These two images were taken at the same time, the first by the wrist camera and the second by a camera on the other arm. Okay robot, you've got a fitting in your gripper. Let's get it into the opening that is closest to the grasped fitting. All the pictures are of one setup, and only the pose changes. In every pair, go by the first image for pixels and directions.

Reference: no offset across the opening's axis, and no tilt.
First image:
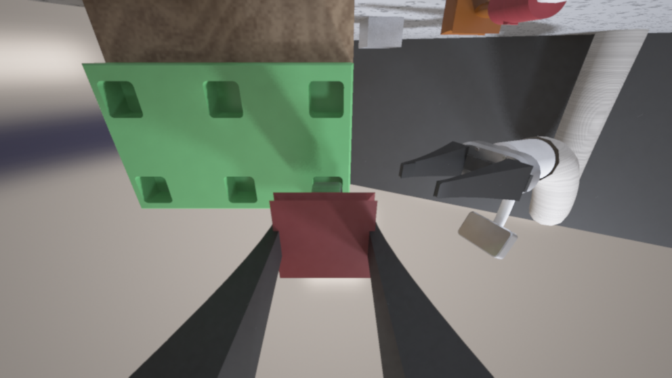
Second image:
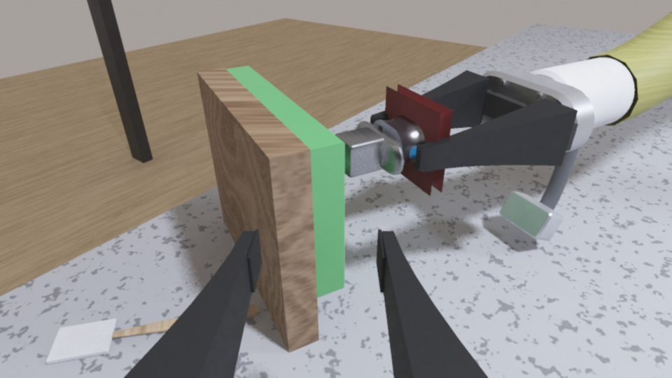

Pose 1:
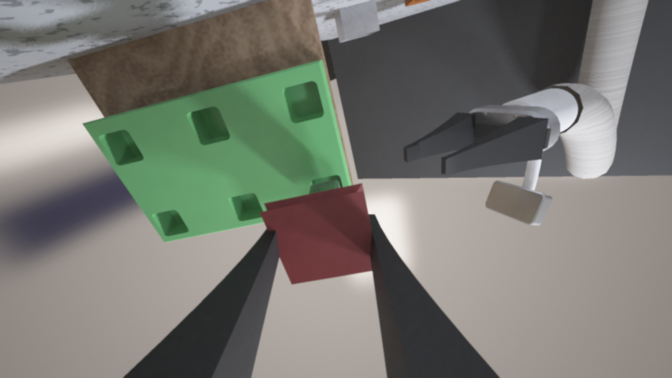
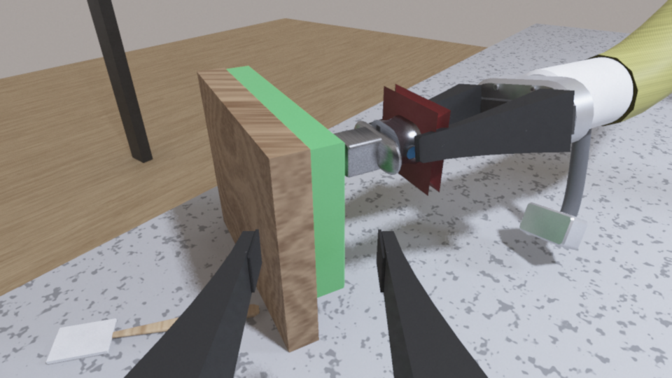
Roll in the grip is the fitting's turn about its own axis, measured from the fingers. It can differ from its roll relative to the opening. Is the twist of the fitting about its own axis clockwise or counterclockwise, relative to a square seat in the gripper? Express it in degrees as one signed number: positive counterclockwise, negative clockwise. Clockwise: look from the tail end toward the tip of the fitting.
13

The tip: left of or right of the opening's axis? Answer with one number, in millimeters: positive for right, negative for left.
-0.6

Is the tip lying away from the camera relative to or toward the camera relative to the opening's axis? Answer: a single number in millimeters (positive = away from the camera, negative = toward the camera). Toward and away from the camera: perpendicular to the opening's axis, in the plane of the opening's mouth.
0.3

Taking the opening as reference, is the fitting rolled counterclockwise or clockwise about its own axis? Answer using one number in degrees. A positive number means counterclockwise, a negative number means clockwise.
0

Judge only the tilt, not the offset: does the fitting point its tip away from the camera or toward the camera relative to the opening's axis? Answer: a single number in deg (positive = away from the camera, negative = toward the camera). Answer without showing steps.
0
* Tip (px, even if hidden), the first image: (327, 194)
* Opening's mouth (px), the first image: (328, 190)

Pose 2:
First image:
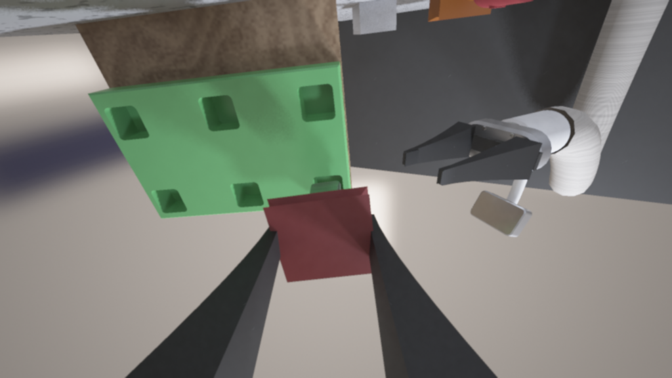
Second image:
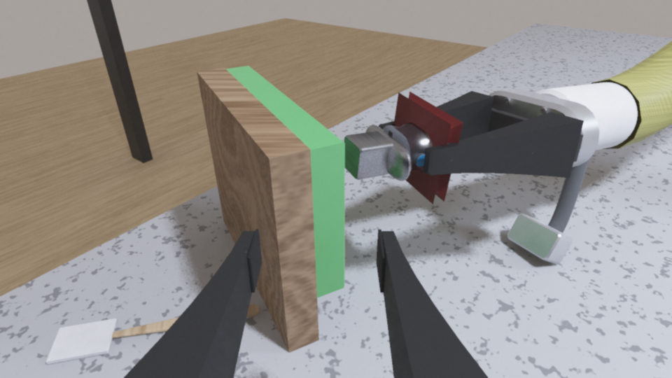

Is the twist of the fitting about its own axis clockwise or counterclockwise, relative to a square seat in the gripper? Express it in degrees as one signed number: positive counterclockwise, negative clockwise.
8

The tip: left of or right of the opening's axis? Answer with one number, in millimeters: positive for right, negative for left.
-0.9

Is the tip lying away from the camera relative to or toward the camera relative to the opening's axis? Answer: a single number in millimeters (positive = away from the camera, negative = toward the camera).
-2.8

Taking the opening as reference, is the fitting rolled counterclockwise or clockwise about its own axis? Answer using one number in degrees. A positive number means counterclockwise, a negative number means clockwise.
2

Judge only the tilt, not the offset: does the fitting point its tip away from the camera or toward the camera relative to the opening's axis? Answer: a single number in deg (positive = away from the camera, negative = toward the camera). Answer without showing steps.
4
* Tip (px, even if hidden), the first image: (327, 194)
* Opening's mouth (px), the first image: (328, 188)
